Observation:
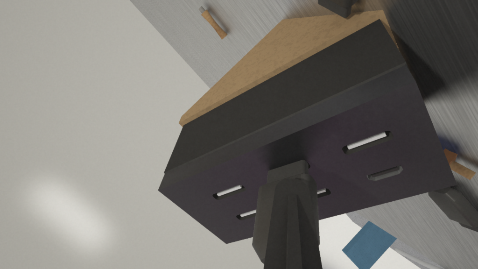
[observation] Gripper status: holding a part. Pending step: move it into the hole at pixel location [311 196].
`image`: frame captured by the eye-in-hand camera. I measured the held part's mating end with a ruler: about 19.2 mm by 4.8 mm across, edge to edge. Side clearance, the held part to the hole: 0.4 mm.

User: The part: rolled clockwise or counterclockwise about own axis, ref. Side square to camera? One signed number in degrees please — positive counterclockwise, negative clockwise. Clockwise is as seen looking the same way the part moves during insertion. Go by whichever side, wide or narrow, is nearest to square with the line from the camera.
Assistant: 30
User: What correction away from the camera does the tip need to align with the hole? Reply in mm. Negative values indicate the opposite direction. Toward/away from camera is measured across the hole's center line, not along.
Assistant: 22.2
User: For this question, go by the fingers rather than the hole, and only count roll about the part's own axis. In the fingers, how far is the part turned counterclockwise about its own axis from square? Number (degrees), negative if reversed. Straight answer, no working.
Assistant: 31
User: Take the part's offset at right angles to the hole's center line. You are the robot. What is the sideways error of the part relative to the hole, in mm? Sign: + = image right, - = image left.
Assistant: -10.5 mm
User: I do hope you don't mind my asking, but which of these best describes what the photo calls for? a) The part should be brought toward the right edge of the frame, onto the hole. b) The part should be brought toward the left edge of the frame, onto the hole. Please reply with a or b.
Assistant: a
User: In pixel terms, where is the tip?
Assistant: (287, 168)
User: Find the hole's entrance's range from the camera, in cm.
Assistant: 15.6 cm
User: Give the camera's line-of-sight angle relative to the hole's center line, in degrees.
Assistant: 53
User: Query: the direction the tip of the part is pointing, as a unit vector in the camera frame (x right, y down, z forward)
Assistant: [0.15, -0.67, 0.73]
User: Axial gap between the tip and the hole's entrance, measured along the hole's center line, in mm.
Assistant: 1.1 mm
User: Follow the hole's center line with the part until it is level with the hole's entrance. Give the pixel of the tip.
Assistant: (287, 166)
